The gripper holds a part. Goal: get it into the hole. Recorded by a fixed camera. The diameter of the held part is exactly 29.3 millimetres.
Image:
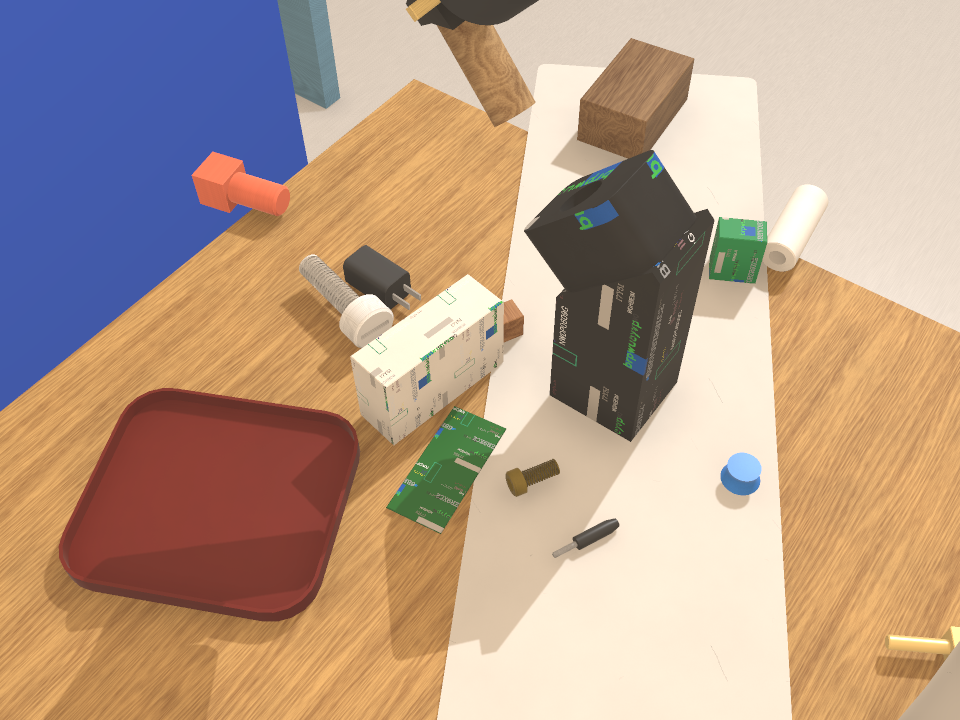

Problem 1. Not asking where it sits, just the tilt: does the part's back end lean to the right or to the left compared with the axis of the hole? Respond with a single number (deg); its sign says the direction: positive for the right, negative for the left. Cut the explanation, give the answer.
5
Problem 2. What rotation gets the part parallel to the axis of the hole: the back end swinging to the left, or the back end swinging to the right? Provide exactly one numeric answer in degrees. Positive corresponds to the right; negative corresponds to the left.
-5
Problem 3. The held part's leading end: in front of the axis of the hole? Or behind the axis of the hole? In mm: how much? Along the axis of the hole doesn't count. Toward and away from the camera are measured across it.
Unclear from this view: probably between 2.0 mm behind and 14.0 mm behind. I'd look again from closer, or from another side.
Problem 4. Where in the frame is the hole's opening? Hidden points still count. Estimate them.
(580, 196)
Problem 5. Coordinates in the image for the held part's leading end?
(514, 114)
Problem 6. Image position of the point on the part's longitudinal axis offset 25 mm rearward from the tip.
(494, 77)
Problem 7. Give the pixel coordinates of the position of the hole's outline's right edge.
(601, 181)
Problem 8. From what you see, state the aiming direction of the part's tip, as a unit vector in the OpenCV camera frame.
[0.50, 0.82, 0.26]
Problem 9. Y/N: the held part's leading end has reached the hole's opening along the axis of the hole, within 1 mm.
No
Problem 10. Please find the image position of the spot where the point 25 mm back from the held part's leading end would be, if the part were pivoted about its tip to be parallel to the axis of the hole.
(491, 80)
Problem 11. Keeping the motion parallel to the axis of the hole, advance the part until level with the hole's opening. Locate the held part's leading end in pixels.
(573, 199)
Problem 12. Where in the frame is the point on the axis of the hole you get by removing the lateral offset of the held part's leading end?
(522, 110)
